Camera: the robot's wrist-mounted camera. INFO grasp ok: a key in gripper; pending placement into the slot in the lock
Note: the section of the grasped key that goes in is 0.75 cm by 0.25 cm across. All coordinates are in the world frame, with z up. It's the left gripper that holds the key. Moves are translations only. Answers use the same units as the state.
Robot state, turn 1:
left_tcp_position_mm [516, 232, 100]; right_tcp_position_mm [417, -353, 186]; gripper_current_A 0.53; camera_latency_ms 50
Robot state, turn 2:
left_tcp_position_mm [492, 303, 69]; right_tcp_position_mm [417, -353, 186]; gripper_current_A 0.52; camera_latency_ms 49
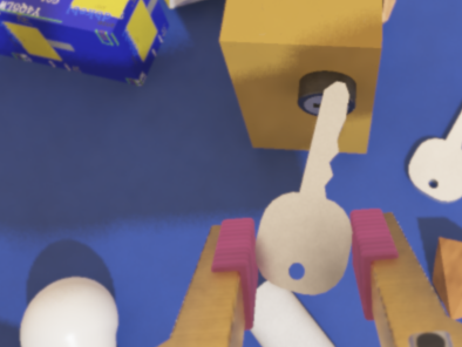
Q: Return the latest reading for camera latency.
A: 49 ms
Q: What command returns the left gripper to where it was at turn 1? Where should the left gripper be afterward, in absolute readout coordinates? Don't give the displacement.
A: [516, 232, 100]
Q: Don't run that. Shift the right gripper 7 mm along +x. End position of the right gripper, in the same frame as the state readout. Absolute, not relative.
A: [424, -353, 186]
